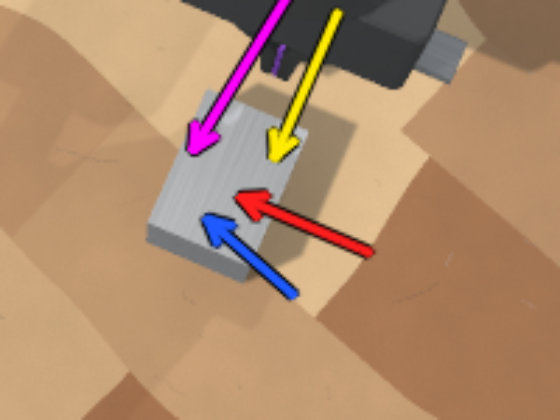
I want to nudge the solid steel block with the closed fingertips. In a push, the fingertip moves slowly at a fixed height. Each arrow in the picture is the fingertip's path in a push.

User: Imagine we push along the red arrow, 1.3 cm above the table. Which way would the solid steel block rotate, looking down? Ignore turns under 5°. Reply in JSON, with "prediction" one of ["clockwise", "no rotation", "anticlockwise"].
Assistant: {"prediction": "no rotation"}
